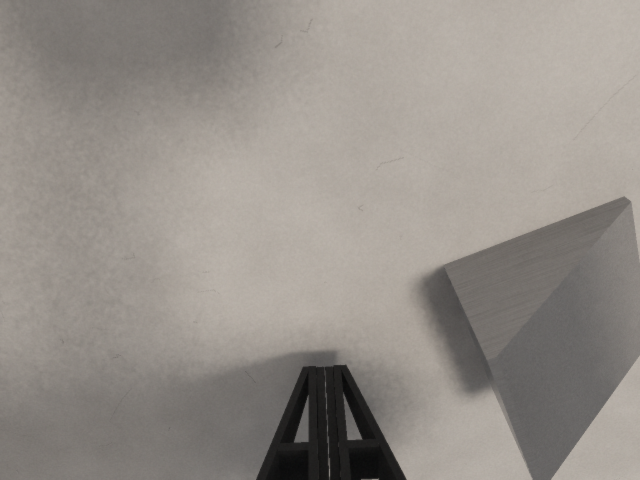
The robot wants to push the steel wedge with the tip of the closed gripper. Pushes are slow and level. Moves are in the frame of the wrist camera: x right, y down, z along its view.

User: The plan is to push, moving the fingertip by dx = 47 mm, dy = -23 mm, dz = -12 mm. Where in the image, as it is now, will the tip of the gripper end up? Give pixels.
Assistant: [506, 299]

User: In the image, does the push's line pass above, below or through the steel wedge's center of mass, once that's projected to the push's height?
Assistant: Above it

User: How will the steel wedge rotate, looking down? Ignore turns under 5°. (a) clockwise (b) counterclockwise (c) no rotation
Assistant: a
